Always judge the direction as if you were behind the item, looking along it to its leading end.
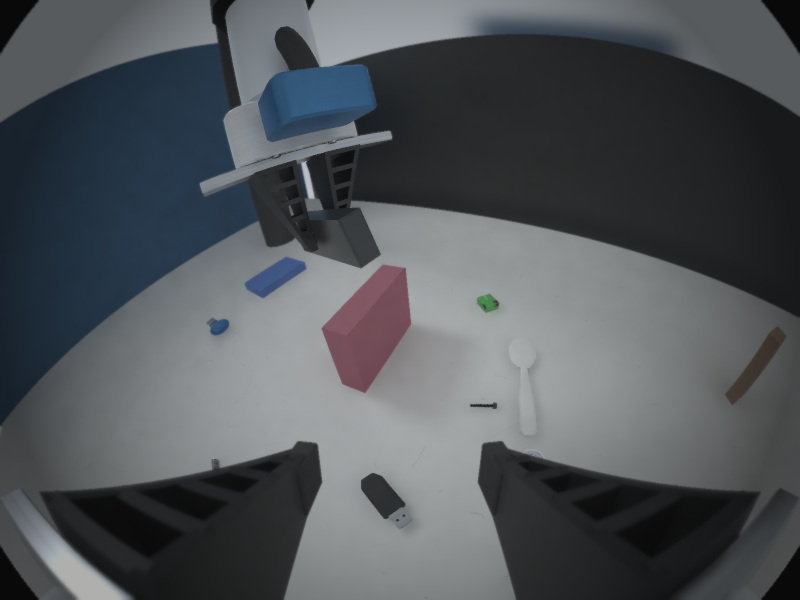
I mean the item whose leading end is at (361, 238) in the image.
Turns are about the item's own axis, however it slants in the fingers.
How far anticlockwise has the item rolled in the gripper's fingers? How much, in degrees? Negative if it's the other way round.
-10
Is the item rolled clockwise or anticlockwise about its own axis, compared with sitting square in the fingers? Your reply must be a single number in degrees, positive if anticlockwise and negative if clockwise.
-10
